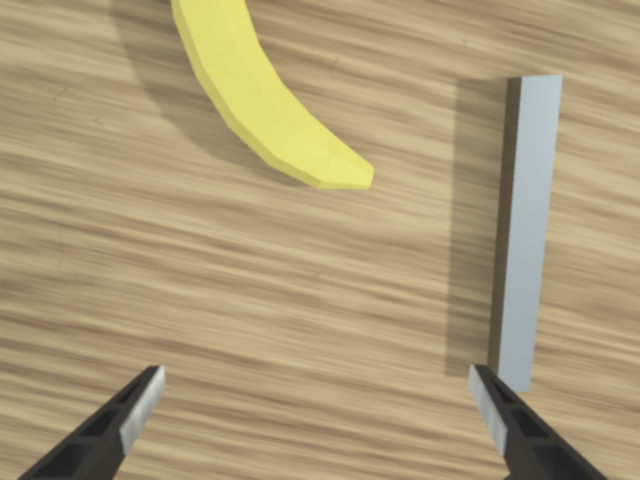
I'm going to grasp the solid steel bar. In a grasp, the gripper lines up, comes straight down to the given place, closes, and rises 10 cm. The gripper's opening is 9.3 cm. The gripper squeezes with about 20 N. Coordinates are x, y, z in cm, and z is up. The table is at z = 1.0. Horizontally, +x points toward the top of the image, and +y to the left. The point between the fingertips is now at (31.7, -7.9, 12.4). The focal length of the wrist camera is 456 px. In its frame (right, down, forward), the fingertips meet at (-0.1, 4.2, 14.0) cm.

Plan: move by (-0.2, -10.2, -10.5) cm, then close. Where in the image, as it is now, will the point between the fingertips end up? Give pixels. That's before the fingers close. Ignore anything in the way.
(519, 264)

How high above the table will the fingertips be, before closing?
0.9 cm

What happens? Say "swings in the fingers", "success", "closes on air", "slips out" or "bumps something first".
success

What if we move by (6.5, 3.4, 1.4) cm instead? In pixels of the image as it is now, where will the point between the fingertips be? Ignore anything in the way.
(166, 168)

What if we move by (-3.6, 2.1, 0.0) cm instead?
(251, 468)

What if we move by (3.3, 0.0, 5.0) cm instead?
(304, 377)

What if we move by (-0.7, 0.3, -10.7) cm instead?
(316, 270)

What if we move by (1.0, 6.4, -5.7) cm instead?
(168, 275)

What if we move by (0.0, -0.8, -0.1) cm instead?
(340, 374)
